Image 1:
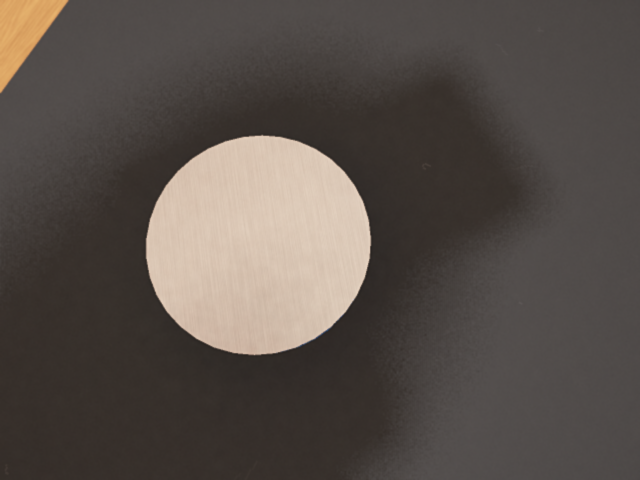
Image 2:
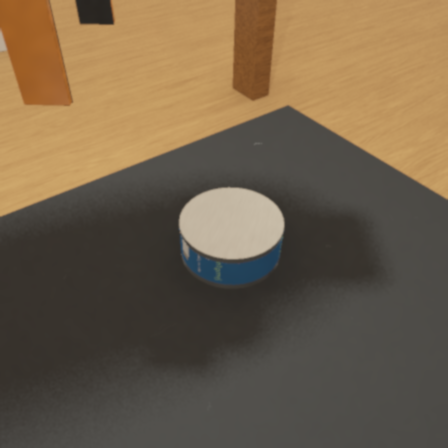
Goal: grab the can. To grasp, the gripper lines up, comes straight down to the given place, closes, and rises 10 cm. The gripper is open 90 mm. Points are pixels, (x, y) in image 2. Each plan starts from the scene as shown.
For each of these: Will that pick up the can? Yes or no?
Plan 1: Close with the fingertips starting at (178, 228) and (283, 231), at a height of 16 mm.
Yes
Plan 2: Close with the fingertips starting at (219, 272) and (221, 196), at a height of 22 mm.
Yes
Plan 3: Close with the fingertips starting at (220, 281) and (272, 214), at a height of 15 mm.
Yes
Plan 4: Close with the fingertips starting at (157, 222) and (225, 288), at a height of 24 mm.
No
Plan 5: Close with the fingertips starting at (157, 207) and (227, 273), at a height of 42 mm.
No
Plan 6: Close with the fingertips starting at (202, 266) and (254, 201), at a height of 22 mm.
Yes
